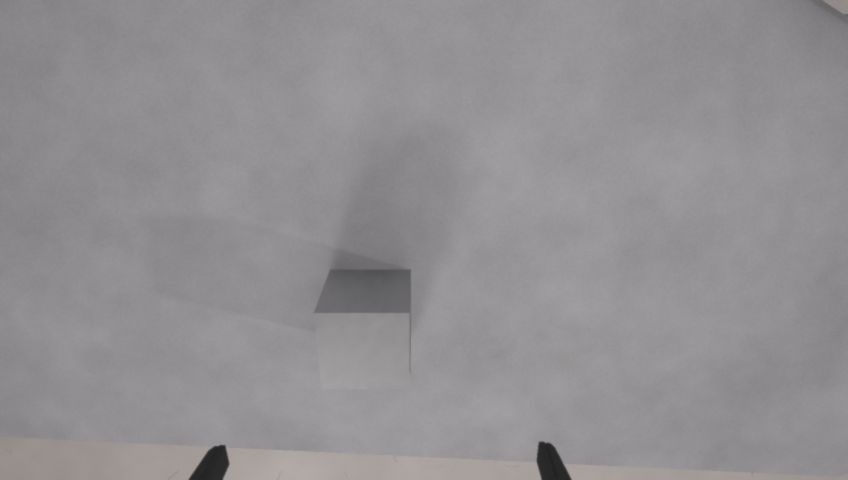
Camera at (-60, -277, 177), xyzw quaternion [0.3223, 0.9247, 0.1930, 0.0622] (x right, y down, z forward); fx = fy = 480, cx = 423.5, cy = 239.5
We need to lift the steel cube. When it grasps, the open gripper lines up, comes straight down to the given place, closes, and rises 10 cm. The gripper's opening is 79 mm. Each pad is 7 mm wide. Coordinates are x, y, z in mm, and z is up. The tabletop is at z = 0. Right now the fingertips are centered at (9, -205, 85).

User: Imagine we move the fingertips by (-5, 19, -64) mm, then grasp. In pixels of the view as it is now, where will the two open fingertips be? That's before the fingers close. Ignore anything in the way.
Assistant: (333, 342) and (537, 341)

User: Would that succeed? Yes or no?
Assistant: No
